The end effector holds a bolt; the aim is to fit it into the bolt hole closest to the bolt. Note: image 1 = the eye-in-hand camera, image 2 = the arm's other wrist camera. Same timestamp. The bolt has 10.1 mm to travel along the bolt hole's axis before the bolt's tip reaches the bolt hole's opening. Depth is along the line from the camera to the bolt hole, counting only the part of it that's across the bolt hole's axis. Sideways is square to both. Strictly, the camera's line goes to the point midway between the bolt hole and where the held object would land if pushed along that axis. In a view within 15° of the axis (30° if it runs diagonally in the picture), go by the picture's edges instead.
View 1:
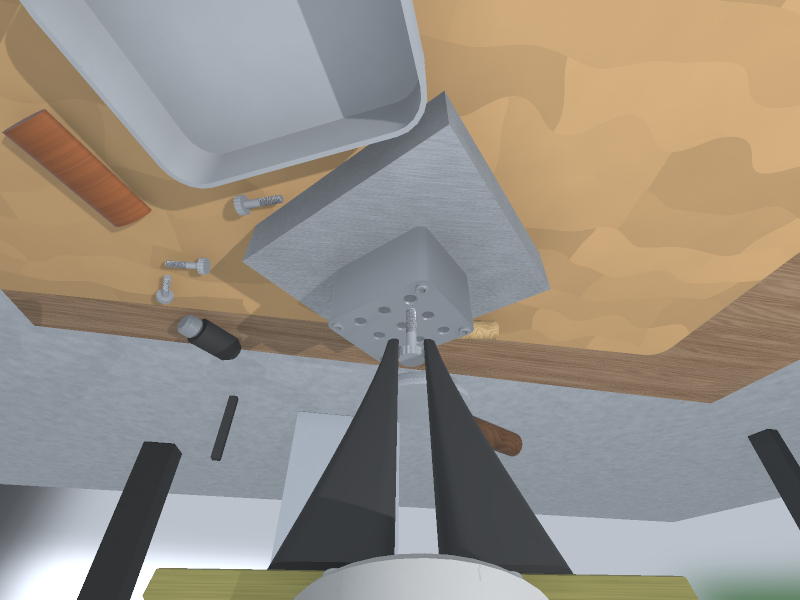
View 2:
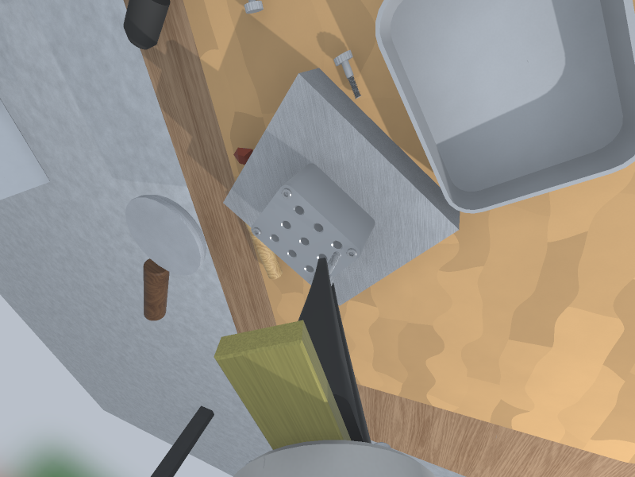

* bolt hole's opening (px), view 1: (410, 299)
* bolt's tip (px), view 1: (410, 310)
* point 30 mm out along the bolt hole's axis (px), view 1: (410, 349)
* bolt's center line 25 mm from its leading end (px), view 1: (411, 355)
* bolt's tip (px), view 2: (337, 254)
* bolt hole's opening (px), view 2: (336, 245)
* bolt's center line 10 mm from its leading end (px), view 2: (331, 264)
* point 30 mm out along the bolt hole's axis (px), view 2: (319, 273)
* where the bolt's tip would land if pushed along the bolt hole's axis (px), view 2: (342, 245)
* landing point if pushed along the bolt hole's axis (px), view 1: (410, 294)
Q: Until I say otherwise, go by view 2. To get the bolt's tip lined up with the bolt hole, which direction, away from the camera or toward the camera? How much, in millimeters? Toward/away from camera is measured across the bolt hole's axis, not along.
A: away, 2.3 mm
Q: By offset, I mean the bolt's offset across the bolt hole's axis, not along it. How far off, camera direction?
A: 2.3 mm too close to the camera.
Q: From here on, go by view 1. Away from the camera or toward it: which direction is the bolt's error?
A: Toward the camera.
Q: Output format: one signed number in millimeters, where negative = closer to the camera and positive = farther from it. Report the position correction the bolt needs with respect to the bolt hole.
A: 3.8
